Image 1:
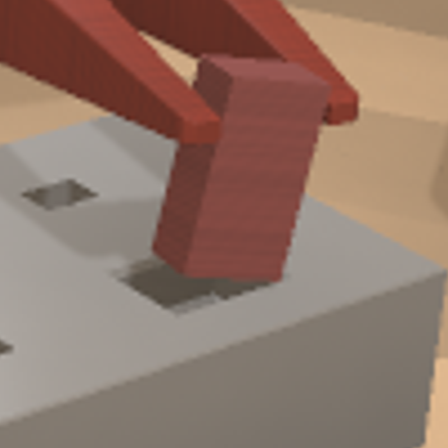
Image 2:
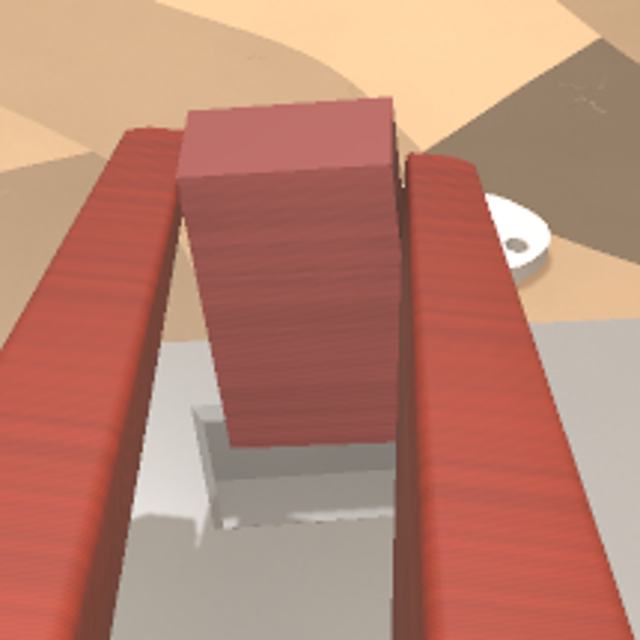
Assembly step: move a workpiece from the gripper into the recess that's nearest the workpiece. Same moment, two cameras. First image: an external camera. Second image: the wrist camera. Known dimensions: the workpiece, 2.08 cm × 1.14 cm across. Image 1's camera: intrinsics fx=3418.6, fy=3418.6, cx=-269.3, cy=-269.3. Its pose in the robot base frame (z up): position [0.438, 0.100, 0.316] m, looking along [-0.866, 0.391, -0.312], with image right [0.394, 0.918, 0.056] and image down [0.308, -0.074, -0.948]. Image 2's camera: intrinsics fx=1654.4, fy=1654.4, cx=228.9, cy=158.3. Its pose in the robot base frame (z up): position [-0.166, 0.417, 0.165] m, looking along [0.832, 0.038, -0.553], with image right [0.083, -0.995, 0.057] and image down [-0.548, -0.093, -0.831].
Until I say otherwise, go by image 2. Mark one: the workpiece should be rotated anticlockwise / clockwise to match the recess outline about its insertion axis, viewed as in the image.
anticlockwise
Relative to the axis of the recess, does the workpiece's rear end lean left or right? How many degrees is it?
left, 11 degrees
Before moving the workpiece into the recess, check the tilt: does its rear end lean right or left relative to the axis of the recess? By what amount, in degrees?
left, 11 degrees
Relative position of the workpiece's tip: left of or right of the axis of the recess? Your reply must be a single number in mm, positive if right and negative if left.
-1
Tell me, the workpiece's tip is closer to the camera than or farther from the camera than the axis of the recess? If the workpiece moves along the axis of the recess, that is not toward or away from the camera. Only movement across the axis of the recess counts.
farther
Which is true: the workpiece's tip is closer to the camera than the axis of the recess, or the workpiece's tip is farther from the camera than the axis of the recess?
farther
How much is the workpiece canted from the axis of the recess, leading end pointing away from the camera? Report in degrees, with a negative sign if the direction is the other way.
4
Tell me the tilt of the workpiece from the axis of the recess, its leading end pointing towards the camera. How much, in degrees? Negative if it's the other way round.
-4
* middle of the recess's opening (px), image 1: (198,275)
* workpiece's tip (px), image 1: (215,266)
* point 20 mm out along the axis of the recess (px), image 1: (210,174)
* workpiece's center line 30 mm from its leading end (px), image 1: (256,108)
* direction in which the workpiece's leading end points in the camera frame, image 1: [-0.21, 0.96, 0.18]
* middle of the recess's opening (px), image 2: (329,456)
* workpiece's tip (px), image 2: (327,407)
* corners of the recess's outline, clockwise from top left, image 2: (203,413), (424,400), (461,502), (224,519)
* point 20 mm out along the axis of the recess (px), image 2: (346,315)
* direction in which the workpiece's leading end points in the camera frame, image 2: [0.14, 0.80, 0.58]
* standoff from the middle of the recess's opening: 4 mm
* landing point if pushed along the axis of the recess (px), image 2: (324,431)
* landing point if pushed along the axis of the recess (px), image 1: (213,284)
